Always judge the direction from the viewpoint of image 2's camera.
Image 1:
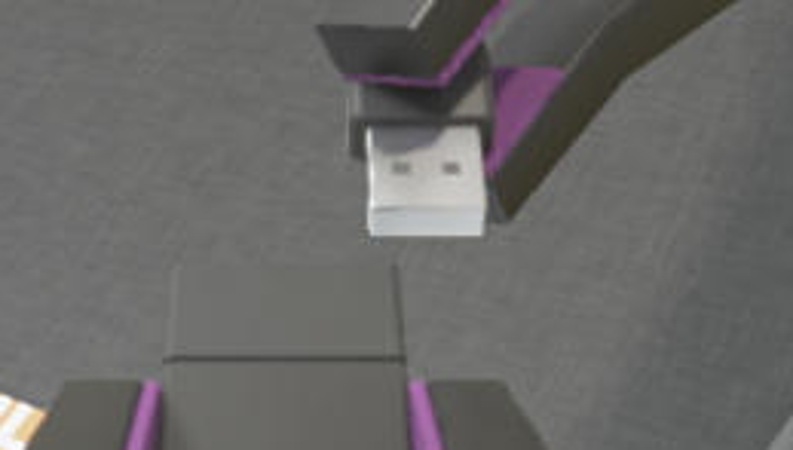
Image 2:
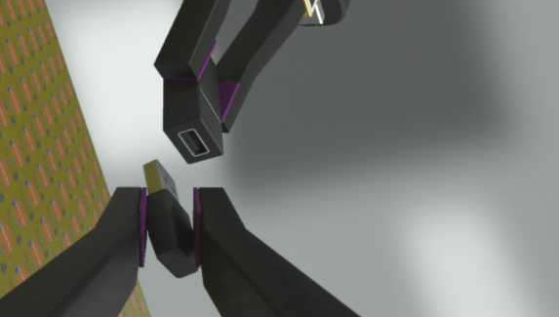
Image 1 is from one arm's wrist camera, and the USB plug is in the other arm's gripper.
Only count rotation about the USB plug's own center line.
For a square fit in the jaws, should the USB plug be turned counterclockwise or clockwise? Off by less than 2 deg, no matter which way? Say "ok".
Clockwise
